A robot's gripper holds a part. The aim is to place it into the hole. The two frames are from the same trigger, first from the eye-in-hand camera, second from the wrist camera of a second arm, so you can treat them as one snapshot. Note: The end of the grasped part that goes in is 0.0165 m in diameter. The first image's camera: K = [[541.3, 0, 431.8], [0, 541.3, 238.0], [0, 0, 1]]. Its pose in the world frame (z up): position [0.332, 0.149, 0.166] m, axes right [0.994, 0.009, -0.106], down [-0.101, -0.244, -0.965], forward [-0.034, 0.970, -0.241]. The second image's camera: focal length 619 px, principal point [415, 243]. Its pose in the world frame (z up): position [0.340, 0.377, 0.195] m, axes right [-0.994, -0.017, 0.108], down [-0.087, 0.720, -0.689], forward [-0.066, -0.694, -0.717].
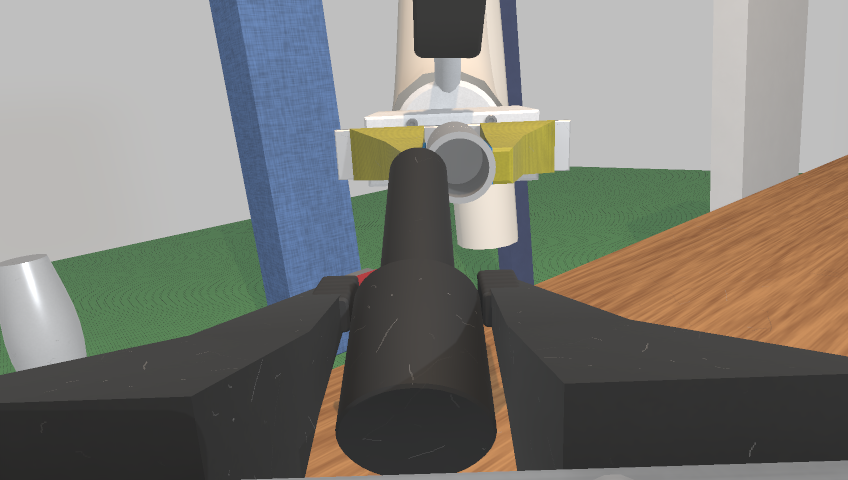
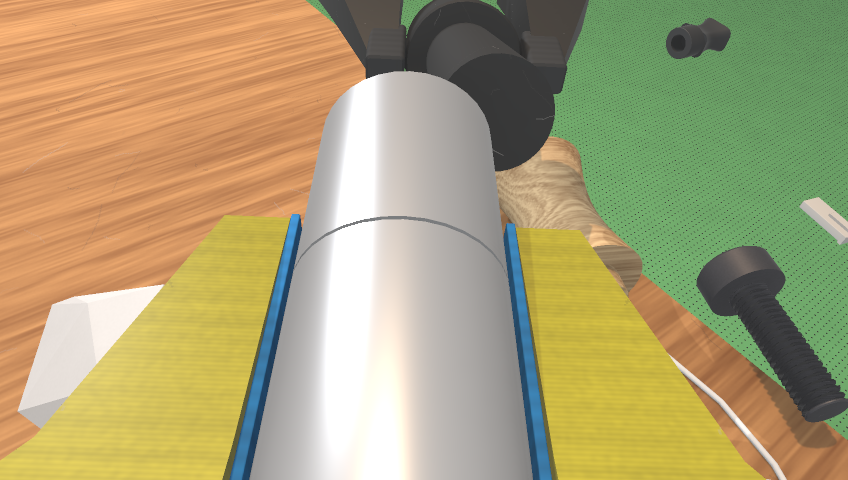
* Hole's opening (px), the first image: [459, 168]
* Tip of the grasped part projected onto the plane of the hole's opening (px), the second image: [500, 150]
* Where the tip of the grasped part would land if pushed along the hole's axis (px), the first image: [419, 169]
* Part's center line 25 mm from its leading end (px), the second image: [477, 84]
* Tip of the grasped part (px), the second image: [495, 114]
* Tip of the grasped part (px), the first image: [418, 173]
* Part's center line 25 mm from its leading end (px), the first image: [417, 223]
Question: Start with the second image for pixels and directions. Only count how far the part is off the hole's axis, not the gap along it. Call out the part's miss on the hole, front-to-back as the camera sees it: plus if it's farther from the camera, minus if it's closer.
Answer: +1.3 mm
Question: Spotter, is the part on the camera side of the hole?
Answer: No
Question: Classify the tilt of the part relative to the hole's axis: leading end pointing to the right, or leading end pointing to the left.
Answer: Right
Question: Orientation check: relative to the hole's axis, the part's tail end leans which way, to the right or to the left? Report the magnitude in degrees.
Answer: 3° left
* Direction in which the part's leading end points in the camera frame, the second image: [0.01, 0.40, -0.92]
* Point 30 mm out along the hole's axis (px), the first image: [464, 185]
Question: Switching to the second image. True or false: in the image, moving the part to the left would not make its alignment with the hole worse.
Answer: True
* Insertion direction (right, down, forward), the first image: [0.01, -0.27, 0.96]
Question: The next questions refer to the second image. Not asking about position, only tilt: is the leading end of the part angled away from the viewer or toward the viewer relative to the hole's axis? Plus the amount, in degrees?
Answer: 21° toward
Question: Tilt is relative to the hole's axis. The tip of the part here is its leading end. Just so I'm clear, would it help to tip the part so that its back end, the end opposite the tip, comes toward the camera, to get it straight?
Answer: Yes
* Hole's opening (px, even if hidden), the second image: [406, 147]
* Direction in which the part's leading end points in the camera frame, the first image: [-0.02, -0.59, 0.80]
